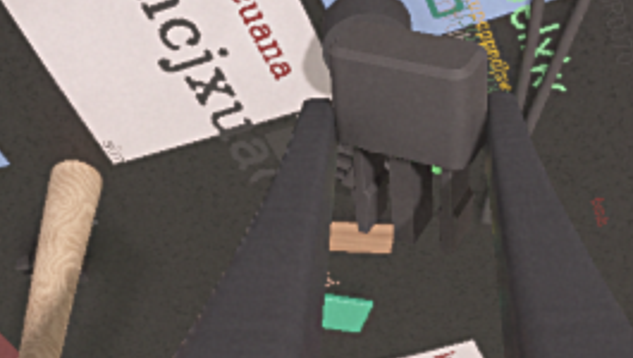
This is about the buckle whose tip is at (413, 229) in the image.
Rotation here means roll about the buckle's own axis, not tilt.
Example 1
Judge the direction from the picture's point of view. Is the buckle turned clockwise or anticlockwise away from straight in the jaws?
Clockwise
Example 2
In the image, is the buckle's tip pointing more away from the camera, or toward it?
Away
